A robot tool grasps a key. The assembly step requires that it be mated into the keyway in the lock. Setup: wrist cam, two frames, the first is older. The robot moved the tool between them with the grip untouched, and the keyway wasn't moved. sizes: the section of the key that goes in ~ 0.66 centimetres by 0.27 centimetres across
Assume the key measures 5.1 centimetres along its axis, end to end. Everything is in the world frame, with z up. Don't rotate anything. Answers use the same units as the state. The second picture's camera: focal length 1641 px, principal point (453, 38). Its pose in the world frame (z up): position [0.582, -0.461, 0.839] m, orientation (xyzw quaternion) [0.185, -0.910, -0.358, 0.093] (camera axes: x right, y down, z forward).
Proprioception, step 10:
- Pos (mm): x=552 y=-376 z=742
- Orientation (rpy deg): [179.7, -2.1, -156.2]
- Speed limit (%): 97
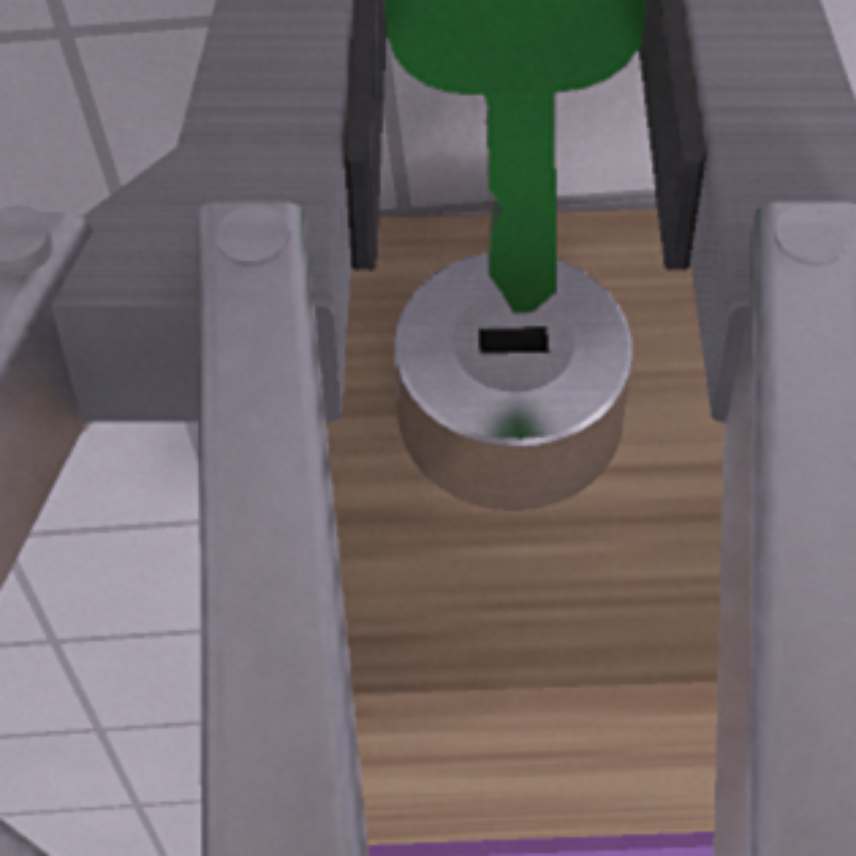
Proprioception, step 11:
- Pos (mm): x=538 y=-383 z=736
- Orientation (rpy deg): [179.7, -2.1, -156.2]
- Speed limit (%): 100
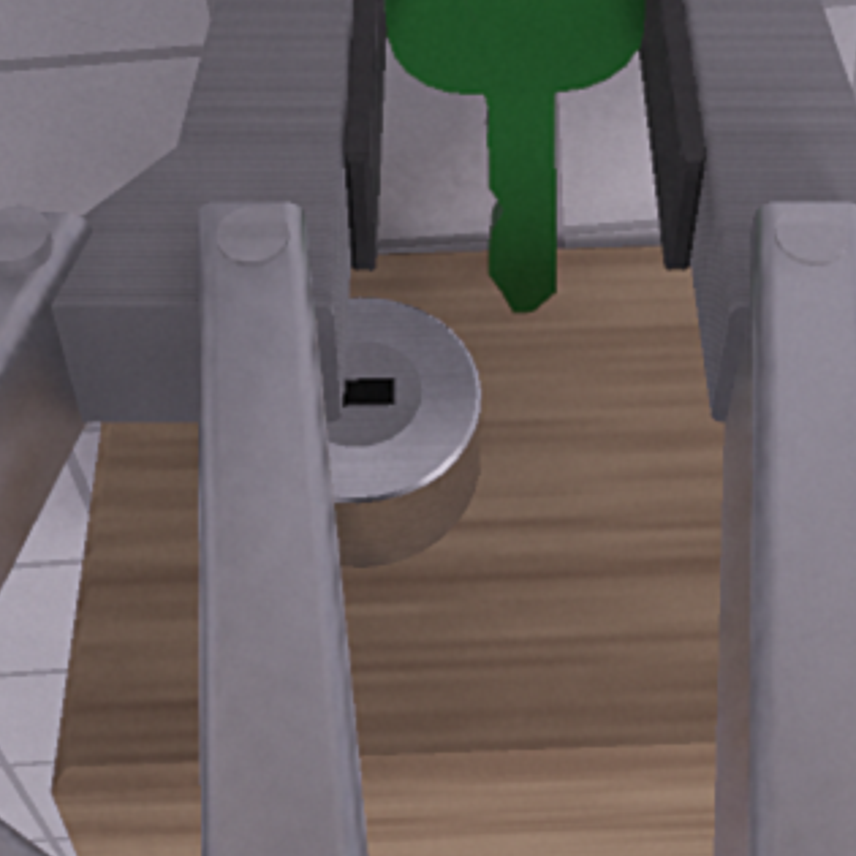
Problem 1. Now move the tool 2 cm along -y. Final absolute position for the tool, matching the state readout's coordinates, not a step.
x=538 y=-403 z=736
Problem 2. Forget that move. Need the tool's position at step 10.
x=552 y=-376 z=742
